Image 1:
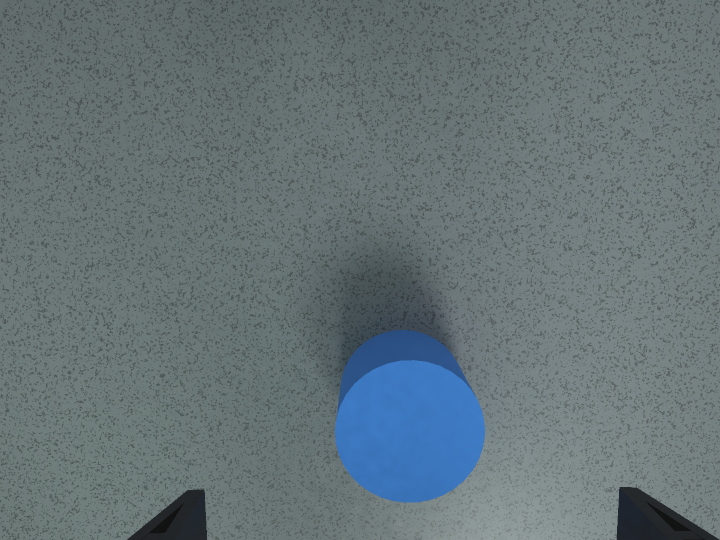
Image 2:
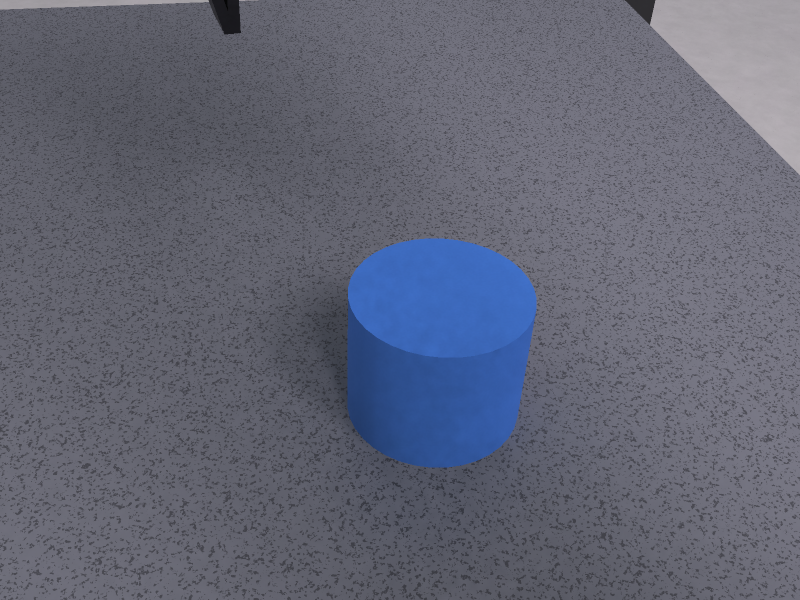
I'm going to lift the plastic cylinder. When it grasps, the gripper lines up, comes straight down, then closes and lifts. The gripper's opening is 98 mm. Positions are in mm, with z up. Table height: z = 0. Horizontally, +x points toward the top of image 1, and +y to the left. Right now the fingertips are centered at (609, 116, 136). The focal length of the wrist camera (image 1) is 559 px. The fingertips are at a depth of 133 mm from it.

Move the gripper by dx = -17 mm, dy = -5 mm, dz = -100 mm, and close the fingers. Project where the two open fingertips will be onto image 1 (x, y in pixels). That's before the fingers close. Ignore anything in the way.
(286, 417) and (520, 416)

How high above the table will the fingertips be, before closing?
36 mm

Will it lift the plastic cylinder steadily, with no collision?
Yes

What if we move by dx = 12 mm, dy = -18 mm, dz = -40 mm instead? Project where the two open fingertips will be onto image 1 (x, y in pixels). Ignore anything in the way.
(298, 404) and (620, 402)
